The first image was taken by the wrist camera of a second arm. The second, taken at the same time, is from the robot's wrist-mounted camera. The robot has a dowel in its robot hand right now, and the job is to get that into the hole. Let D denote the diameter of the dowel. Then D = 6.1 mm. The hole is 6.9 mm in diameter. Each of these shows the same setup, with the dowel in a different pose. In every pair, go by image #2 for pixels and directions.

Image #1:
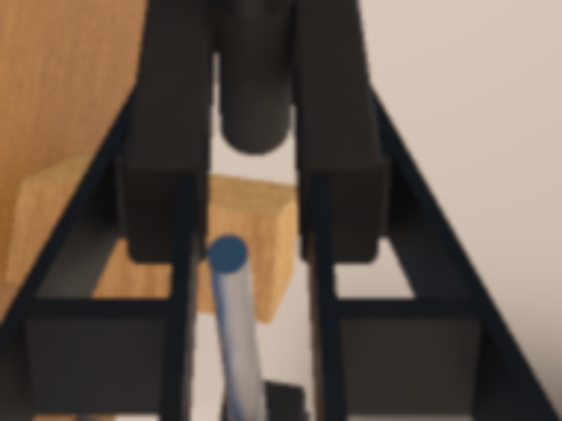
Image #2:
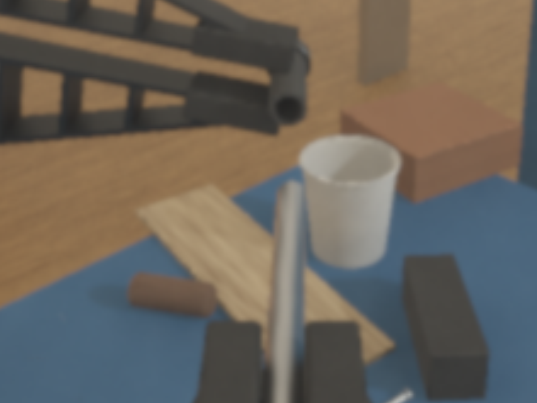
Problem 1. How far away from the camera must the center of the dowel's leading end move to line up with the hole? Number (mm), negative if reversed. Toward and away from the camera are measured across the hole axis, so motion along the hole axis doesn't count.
-4.7
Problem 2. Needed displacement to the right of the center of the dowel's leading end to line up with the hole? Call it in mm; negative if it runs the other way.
-0.8
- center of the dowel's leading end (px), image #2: (291, 194)
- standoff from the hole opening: 29.8 mm

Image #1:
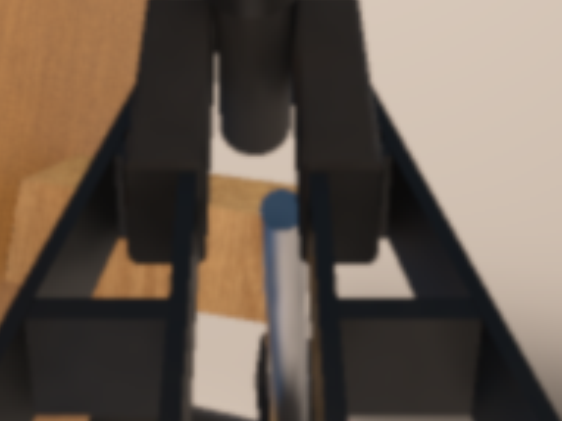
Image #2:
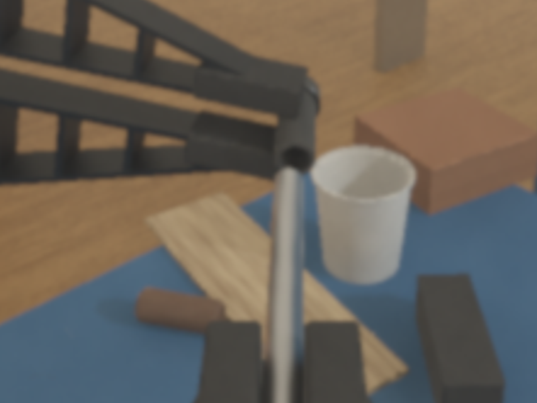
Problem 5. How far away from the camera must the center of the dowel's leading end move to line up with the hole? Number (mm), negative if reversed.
3.6
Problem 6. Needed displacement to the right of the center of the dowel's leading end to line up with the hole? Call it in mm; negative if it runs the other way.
1.2
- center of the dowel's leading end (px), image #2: (288, 181)
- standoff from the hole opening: 14.9 mm
